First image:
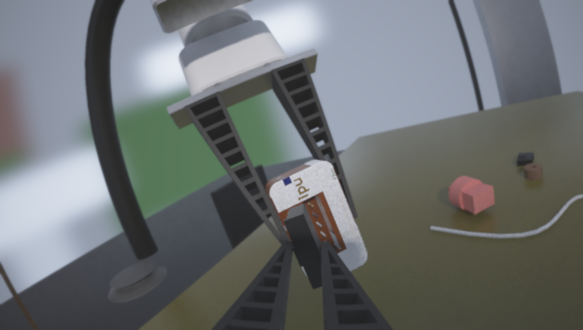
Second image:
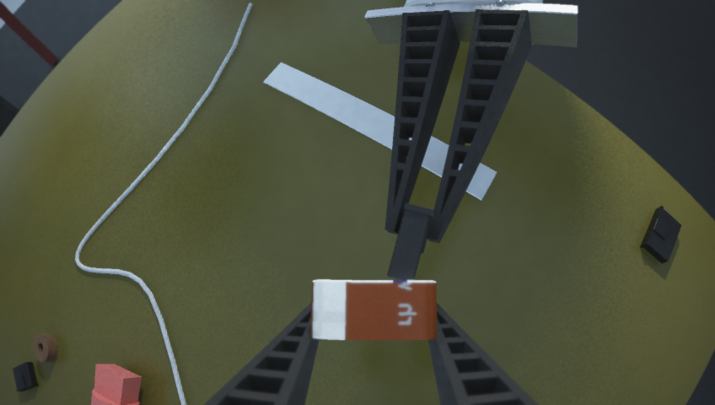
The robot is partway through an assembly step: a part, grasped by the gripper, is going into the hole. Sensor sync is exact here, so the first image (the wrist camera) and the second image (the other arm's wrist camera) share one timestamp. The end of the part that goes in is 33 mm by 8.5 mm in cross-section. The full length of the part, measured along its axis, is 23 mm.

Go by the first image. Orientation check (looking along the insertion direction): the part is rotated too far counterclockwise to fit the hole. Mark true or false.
False
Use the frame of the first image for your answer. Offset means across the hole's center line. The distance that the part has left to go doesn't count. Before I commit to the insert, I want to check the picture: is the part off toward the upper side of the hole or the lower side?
It's off toward the lower side in the picture.
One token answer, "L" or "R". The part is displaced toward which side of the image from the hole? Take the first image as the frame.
L
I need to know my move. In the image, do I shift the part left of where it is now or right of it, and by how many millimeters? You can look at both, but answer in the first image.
Right of it, 7.7 mm
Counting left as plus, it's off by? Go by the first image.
7.7 mm
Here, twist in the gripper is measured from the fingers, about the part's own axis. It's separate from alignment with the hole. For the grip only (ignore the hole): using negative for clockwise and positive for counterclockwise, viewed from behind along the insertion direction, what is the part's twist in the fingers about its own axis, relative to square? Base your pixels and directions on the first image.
23°
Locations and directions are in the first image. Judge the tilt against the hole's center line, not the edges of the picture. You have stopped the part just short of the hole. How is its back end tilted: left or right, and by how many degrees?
Left, 16°
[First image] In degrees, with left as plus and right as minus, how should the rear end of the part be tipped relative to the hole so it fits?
-16°
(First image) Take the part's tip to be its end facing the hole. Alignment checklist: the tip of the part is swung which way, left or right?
right
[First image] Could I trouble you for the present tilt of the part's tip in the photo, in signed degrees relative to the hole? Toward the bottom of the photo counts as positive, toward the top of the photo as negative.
-2°
